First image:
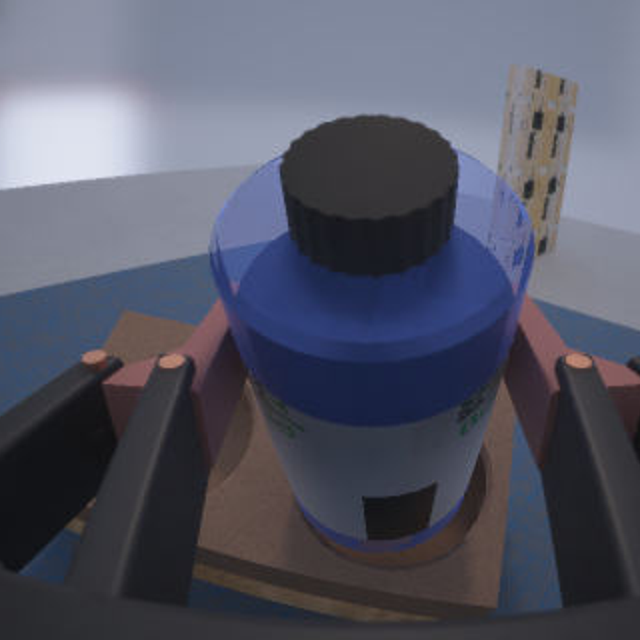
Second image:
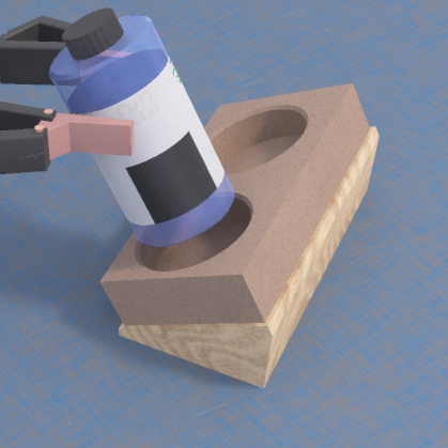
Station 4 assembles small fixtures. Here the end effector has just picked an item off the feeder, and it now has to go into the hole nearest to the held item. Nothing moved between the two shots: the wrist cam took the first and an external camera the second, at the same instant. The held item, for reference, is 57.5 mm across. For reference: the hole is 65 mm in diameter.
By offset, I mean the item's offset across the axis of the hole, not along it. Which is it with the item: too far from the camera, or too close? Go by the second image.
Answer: Too far from the camera, 5.0 mm.
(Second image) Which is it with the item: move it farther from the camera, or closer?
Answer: Move it closer to the camera, 5.0 mm.
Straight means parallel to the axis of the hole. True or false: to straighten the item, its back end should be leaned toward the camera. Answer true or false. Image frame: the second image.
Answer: true
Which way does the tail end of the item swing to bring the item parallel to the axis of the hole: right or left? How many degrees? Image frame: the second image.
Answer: 1 degree right
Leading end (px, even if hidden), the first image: (379, 471)
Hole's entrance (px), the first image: (393, 474)
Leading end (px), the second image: (186, 216)
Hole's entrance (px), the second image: (192, 230)
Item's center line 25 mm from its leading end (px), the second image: (167, 179)
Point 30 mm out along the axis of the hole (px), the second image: (171, 186)
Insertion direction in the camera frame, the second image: [0.47, 0.74, 0.48]
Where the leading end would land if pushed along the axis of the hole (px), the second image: (191, 226)
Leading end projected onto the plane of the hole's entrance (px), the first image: (379, 479)
